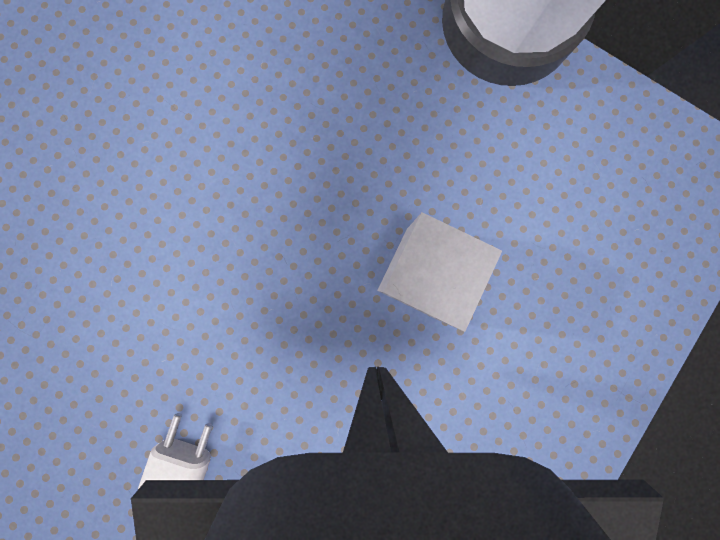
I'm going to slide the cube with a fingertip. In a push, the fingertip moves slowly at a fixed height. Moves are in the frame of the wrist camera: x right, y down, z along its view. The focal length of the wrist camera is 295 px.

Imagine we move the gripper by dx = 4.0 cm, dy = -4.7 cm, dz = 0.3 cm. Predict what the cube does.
It slides, and turns counterclockwise by about 30° (seen from above).

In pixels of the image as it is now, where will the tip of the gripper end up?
[453, 276]

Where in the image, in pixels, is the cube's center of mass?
[431, 273]

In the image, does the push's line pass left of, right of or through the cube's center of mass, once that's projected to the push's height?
Right of it

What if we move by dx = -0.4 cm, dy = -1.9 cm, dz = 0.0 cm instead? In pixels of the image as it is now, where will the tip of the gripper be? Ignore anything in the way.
[368, 333]

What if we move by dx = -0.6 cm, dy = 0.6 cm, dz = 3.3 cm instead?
[363, 362]

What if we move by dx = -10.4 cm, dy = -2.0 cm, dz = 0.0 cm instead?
[170, 330]

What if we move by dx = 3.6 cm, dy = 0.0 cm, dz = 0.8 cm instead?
[442, 365]

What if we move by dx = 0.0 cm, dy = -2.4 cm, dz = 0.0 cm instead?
[376, 323]

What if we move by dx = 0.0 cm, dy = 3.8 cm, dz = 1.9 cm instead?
[375, 425]

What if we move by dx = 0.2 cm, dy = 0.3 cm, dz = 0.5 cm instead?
[380, 372]

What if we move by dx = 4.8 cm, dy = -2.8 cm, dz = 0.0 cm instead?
[471, 314]
